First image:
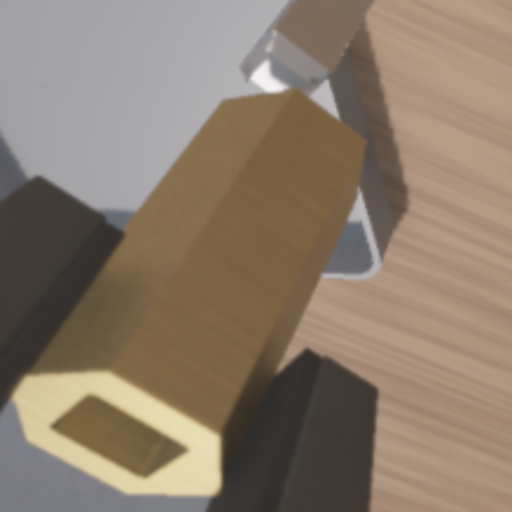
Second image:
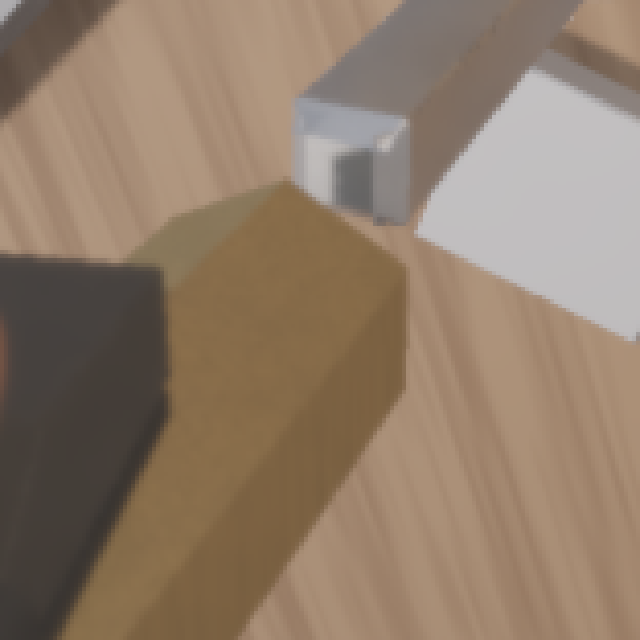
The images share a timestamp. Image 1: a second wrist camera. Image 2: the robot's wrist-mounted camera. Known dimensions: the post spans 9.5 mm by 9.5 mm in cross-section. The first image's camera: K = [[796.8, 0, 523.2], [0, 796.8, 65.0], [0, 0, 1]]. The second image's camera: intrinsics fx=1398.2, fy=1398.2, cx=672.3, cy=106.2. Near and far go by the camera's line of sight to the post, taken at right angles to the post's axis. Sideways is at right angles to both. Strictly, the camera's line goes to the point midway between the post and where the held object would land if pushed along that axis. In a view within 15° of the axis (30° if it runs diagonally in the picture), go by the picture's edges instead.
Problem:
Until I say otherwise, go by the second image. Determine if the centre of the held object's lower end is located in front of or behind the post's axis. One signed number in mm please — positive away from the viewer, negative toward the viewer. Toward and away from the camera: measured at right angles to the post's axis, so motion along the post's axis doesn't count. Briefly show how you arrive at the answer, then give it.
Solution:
The second image: leading end at [292, 301], post at [339, 174]
The first image: leading end at [293, 148], post at [278, 79]
Let g be the gap along the axis, d the offset away from the second image's camera, and s the offset to the right in the second image
s ≈ 3.6 mm
In the second image it looks 8.9 mm out along the axis: 0.62 g + 0.79 d - 0.02 s = 8.9
In the first image it looks 6.1 mm across the axis (right is positive): 0.74 d + 0.67 s = 6.1
Solving: g = 8.1 mm, d = 5.0 mm
So: +5.0

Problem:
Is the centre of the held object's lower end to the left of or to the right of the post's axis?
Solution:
right

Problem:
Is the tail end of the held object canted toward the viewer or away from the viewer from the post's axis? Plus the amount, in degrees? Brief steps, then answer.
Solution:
Leading end at [292, 301]
10 mm back along its center line: [222, 381]
If it were straight, that would be at [222, 382]
The difference has a component of 1.0 px toward the viewer
At about 11.05 px/mm, that's 1.0 / 11.05 = 0.1 mm
Its tail end leans asin(0.1 / 10) = 1° that way, so its leading end points away from the viewer
So: toward, 1 degree
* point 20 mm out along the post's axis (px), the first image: [205, 187]
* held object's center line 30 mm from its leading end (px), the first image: [167, 357]
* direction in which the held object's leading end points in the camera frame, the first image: [0.16, -0.57, 0.81]
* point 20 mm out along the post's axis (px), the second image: [202, 320]
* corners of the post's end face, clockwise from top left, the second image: [290, 119], [388, 138], [387, 228], [293, 208]
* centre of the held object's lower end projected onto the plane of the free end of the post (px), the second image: [341, 244]
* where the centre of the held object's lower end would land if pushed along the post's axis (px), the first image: [316, 108]
